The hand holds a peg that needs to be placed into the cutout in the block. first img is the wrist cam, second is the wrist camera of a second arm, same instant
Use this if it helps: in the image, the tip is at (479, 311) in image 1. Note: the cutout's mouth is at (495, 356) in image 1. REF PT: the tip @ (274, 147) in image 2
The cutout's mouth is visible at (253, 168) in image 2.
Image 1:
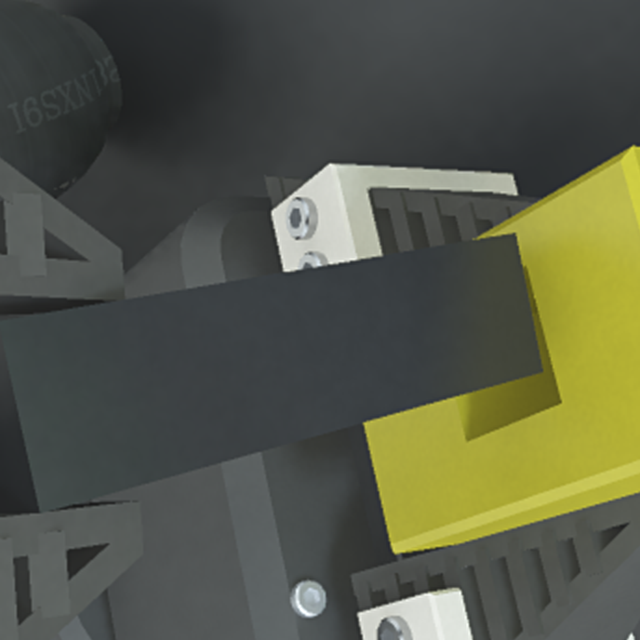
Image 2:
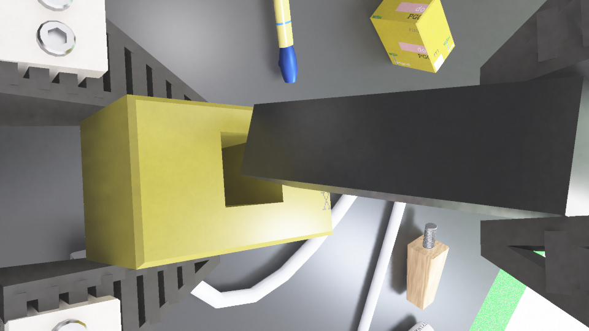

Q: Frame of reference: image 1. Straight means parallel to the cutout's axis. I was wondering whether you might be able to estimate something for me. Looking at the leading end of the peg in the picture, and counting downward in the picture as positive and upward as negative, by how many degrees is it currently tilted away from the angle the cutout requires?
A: -9°

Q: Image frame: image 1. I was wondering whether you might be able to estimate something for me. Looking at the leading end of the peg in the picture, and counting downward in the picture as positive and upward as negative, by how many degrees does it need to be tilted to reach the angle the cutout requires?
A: +9°
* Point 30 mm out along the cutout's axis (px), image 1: (267, 364)
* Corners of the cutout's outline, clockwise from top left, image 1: (435, 314), (526, 265), (562, 403), (466, 442)

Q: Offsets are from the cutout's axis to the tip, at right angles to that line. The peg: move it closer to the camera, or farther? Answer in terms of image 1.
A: Farther
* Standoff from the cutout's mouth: 4 mm
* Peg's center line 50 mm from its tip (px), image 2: (528, 157)

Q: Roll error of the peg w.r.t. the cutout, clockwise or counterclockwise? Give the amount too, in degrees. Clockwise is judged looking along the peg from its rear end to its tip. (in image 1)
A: Clockwise, 13°

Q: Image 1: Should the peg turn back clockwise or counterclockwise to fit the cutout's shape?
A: counterclockwise
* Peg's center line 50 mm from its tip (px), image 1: (56, 406)
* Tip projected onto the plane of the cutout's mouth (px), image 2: (263, 149)

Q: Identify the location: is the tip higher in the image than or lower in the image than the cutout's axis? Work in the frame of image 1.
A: Higher

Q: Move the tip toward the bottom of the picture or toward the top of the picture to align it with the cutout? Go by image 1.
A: Down
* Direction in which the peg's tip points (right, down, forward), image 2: [-0.67, -0.06, 0.74]
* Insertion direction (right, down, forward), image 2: [-0.67, 0.10, 0.73]

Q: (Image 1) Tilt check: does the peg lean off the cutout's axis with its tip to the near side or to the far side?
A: Far side
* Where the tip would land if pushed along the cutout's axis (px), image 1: (504, 311)

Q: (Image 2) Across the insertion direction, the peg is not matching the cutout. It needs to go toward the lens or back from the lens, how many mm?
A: Toward the lens, 4 mm.

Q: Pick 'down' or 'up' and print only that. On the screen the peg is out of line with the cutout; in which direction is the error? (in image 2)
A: up

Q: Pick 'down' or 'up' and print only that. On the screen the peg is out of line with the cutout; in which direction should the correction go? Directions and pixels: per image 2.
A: down
